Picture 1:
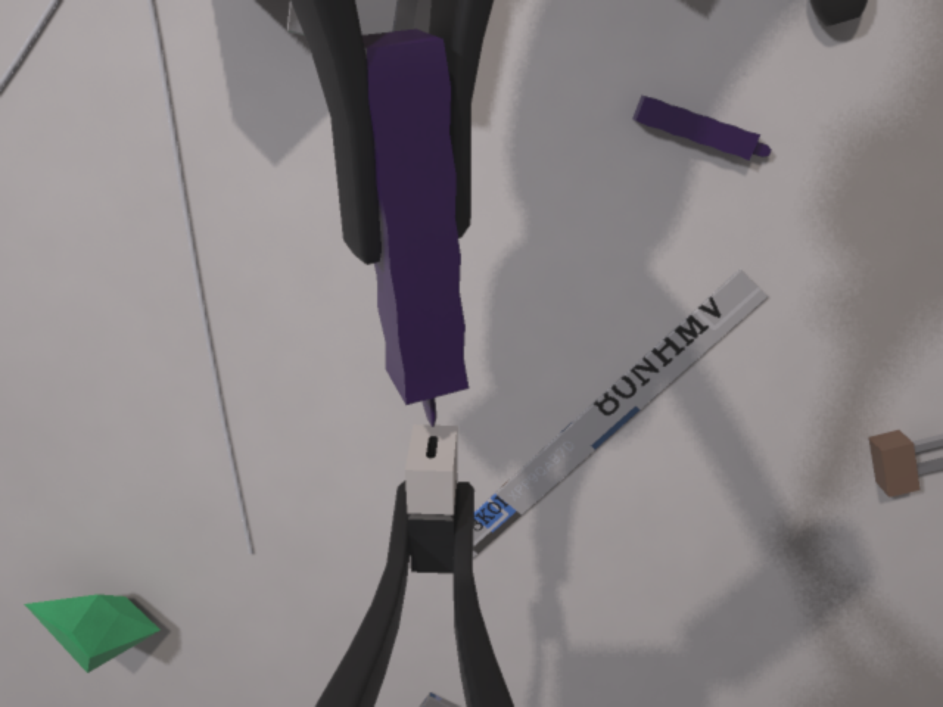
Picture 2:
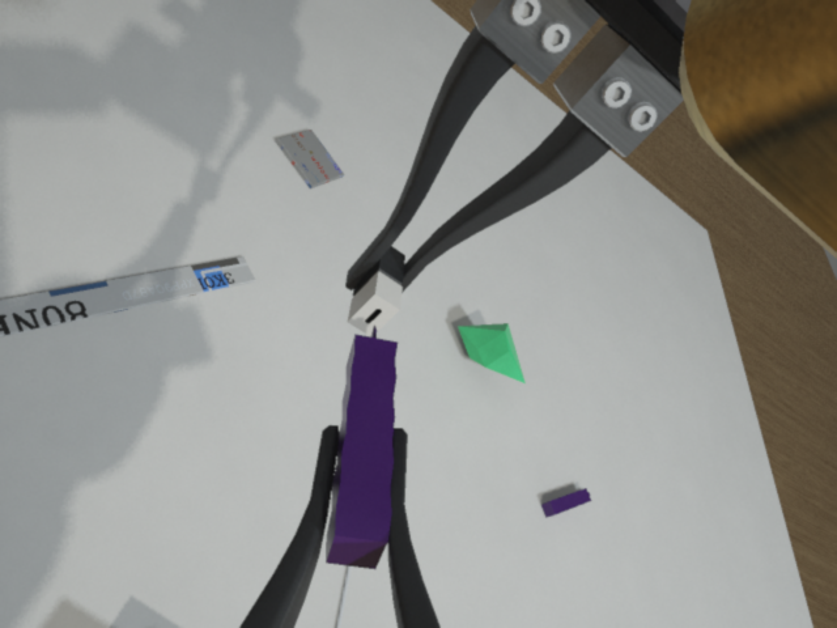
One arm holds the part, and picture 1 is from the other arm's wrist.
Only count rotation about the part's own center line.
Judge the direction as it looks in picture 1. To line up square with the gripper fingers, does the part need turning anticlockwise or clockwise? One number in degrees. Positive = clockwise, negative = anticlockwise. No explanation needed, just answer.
-12.7
